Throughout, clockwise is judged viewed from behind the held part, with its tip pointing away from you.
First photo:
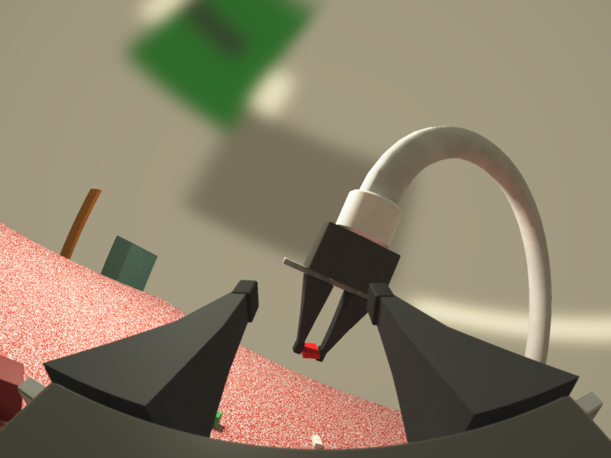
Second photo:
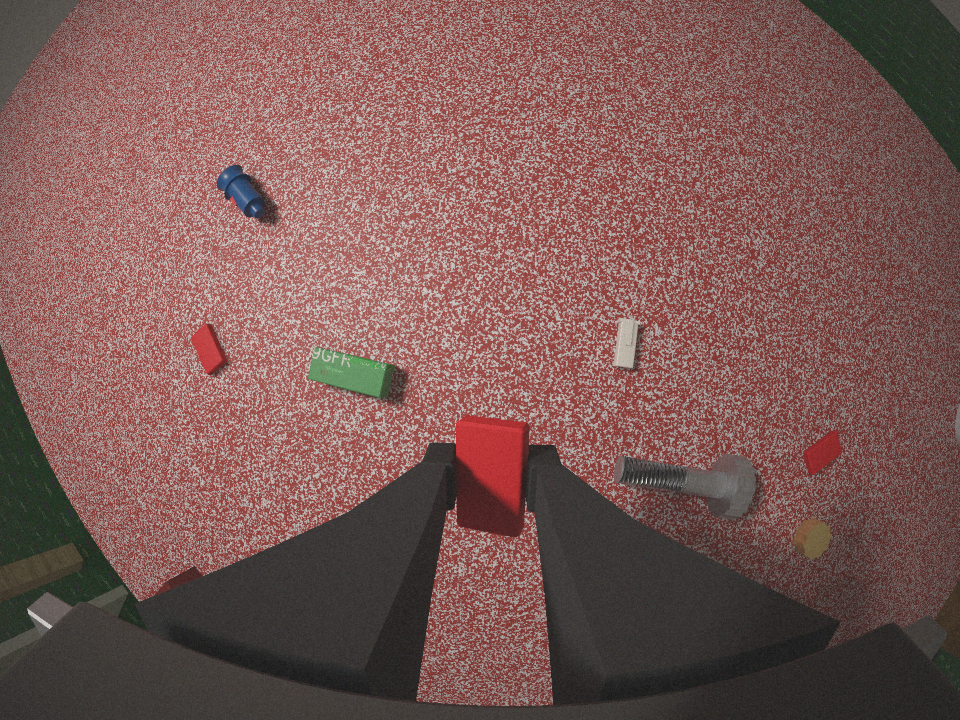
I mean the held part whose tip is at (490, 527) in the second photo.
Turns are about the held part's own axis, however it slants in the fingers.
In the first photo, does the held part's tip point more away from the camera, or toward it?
toward
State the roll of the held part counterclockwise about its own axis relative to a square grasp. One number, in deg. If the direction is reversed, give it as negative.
-18
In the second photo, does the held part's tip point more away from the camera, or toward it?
away
